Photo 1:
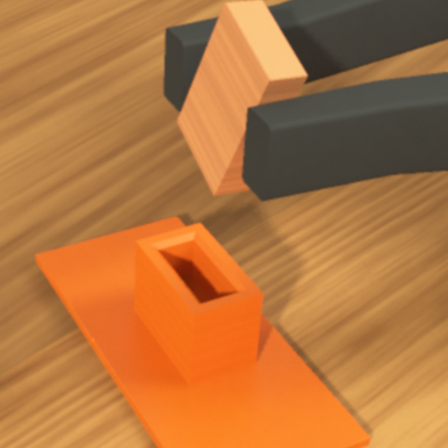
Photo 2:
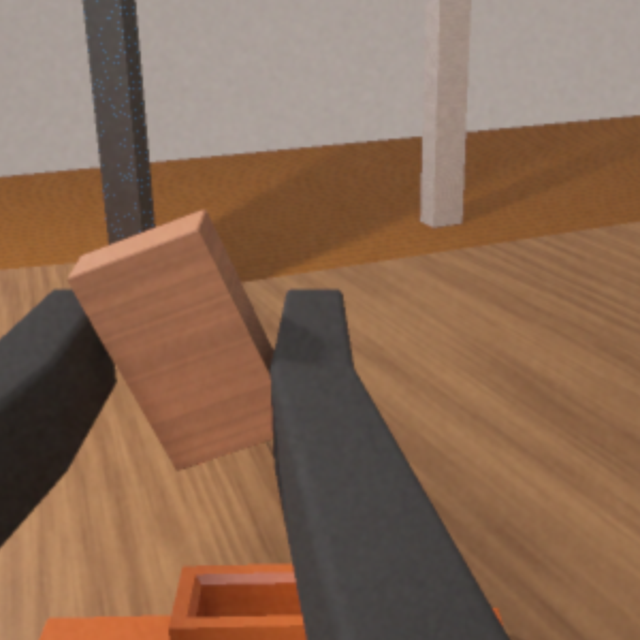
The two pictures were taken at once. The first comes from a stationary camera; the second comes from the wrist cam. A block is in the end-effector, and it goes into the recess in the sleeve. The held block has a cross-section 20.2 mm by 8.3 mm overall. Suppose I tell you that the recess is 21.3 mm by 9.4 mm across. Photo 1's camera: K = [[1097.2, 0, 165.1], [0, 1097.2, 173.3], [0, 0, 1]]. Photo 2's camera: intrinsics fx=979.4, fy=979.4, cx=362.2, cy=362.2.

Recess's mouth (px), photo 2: (261,593)
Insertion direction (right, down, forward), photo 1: [-0.03, 0.84, 0.55]
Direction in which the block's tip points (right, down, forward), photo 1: [-0.25, 0.62, 0.75]
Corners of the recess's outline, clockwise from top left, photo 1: (157,245), (193,235), (239,287), (201,299)
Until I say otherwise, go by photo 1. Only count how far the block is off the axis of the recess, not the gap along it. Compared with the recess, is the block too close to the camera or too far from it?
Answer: Too close
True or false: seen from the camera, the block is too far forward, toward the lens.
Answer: True
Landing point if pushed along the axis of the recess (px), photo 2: (248,597)
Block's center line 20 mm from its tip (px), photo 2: (183,331)
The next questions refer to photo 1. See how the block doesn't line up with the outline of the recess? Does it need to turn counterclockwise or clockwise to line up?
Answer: counterclockwise
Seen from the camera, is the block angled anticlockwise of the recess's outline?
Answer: No
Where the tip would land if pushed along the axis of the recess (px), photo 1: (205,270)
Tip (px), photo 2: (239,437)
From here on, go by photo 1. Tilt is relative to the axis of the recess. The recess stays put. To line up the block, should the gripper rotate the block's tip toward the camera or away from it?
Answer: Rotate the tip 16° toward the camera.
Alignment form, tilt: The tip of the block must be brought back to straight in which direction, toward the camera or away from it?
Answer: The tip must be brought back 16° toward the camera.
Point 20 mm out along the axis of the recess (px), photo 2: (256,492)
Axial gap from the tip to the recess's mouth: 30.5 mm
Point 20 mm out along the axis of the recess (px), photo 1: (201,193)
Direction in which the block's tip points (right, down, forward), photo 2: [0.36, 0.82, 0.45]
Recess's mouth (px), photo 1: (197,266)
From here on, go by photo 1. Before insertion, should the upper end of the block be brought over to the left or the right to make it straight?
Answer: left
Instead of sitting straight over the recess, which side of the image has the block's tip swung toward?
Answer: Left
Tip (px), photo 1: (212,156)
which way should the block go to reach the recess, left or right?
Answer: left
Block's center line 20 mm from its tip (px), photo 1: (241,92)
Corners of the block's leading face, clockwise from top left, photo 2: (184,443), (299,404), (297,432), (177,472)
